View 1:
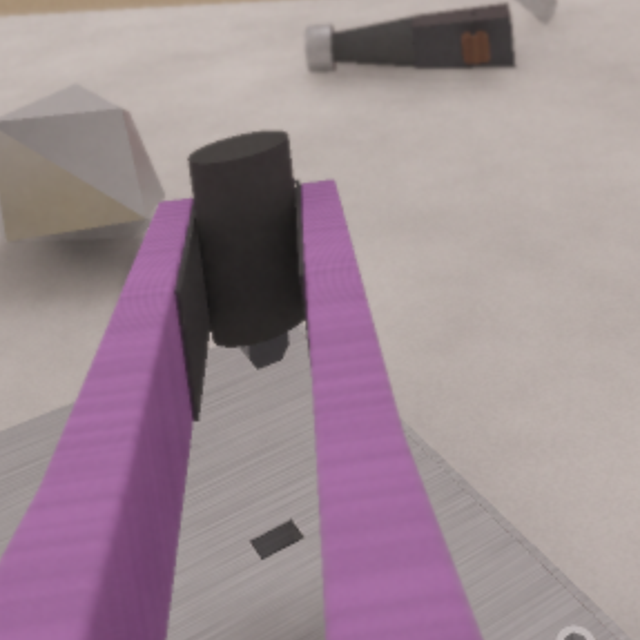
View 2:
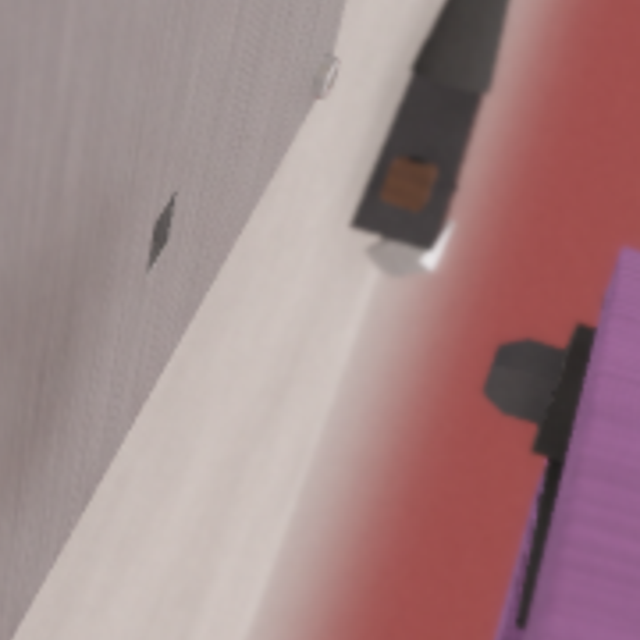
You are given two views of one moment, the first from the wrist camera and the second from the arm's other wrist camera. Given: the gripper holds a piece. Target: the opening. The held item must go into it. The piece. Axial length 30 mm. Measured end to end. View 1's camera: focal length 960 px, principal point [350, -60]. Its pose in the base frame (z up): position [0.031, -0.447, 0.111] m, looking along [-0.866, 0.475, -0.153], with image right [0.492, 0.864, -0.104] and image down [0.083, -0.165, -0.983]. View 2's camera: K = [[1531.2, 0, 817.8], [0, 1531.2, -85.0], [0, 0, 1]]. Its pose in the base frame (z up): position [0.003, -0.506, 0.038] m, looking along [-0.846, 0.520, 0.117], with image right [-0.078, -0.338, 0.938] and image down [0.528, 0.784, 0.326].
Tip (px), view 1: [266, 361]
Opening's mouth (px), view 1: [277, 538]
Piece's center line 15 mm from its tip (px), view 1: [252, 254]
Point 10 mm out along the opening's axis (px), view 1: [268, 473]
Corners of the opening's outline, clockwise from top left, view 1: [249, 540], [291, 519], [304, 537], [262, 559]
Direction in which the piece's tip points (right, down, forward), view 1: [0.10, 0.98, 0.16]
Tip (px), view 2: [489, 368]
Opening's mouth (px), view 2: [162, 233]
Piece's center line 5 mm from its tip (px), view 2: [549, 386]
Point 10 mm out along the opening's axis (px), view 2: [286, 271]
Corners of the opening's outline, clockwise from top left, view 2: [178, 187], [168, 242], [145, 279], [155, 223]
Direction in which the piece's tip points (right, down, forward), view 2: [-0.94, -0.33, -0.11]
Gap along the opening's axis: 27.5 mm
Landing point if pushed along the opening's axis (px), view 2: [145, 264]
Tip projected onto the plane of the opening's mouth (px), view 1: [290, 548]

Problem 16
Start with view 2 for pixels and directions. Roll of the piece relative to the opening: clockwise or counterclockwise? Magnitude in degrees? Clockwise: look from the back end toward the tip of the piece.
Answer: 0°

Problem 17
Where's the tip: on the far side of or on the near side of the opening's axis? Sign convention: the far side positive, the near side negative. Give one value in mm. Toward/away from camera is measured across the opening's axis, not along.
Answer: -1.1

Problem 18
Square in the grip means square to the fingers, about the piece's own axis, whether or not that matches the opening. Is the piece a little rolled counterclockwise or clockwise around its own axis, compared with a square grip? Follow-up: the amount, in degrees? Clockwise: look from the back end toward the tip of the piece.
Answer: 25° counterclockwise
